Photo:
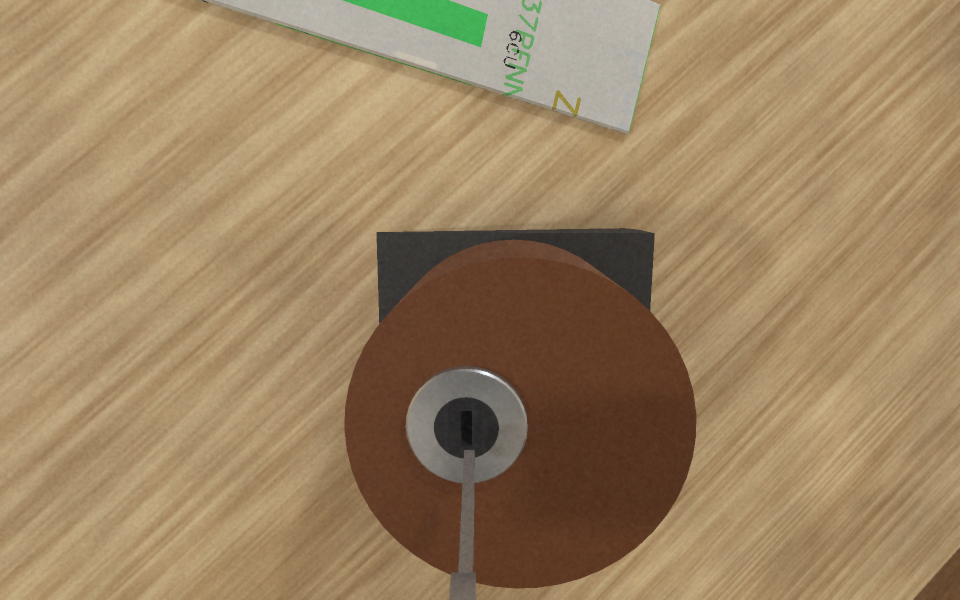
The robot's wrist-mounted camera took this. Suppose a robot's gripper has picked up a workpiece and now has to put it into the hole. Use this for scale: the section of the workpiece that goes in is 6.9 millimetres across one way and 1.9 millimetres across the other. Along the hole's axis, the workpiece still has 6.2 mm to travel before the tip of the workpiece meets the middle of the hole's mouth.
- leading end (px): (469, 456)
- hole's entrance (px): (466, 428)
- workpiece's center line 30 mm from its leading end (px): (465, 583)
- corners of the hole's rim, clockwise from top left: (460, 410), (471, 410), (471, 445), (460, 445)
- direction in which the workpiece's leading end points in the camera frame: [0.00, -0.31, 0.95]
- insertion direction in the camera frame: [0.03, -0.18, 0.98]
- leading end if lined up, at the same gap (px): (464, 441)
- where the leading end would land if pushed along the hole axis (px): (471, 442)
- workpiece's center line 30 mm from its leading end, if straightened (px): (458, 558)
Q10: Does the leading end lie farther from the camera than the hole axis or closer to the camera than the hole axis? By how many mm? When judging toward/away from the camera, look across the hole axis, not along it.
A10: farther, 2.9 mm
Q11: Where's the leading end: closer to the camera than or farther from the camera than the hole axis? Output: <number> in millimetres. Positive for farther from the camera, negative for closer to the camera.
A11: +2.9
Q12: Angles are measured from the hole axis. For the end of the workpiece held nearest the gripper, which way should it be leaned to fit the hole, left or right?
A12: left
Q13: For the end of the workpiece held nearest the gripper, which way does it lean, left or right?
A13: right
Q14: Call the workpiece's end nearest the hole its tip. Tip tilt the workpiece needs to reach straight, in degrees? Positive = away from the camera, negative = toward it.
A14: +7°
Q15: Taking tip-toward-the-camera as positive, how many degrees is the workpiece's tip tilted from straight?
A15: 7 degrees
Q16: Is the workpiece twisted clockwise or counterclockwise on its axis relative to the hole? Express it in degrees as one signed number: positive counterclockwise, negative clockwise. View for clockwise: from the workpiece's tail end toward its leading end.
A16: 0
